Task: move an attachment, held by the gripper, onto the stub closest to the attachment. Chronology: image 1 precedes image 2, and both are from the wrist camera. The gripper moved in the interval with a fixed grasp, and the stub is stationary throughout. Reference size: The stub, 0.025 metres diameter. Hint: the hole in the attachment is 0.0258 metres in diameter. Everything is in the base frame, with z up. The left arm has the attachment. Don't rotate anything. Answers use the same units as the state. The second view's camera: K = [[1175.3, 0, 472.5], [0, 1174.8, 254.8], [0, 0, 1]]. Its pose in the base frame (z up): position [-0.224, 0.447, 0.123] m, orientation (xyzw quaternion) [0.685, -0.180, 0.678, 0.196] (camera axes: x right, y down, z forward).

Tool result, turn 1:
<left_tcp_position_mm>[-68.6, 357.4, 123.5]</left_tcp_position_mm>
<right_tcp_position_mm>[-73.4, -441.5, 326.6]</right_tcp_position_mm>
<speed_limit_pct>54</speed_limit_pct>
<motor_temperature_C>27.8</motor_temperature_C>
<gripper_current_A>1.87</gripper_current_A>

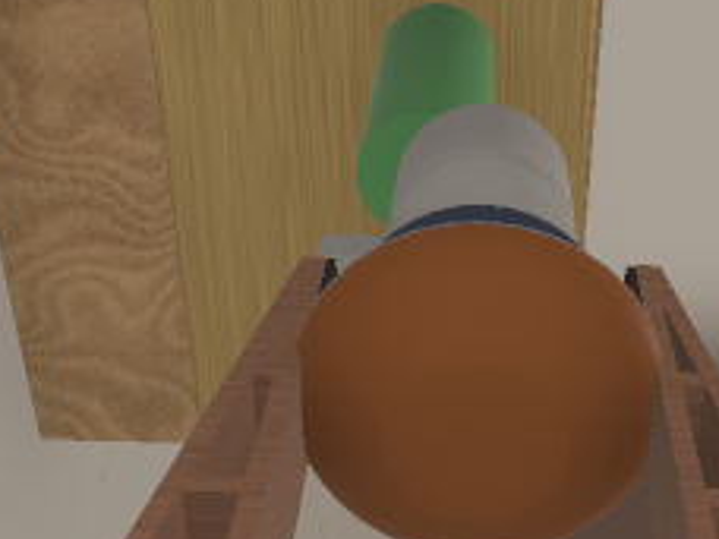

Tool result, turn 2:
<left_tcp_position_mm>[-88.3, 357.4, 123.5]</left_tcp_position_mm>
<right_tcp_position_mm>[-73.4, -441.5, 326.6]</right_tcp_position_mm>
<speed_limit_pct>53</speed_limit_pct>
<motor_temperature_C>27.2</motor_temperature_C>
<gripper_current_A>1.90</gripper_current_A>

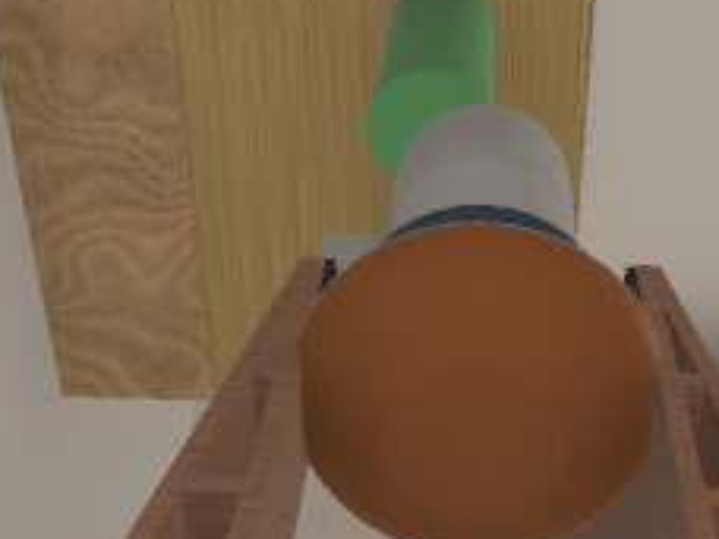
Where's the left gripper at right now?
[-88.3, 357.4, 123.5]
